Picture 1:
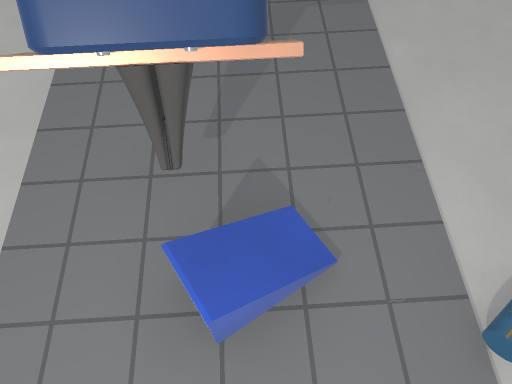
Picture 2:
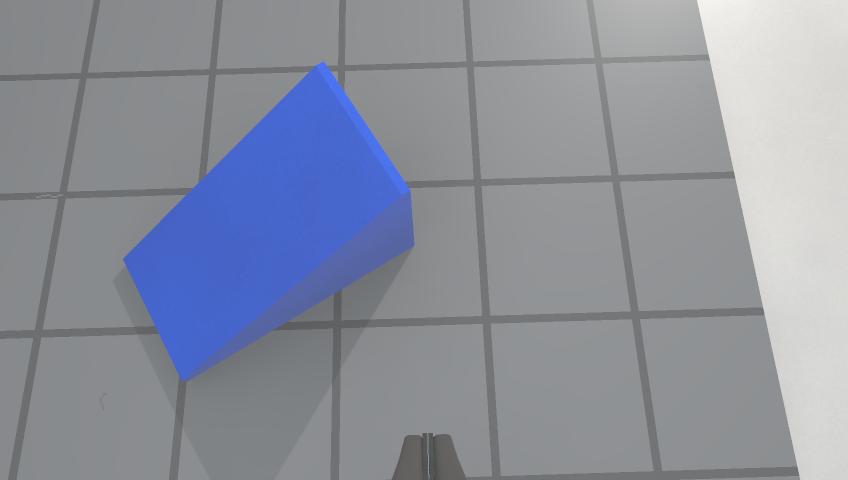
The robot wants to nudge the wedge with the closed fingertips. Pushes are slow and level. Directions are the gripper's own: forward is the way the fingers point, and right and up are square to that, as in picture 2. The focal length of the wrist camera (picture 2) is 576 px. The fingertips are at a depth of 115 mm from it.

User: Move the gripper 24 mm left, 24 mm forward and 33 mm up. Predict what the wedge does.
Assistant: It slides along with almost no turn.

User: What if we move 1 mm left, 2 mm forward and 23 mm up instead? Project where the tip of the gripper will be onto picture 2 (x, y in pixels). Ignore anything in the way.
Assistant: (421, 338)
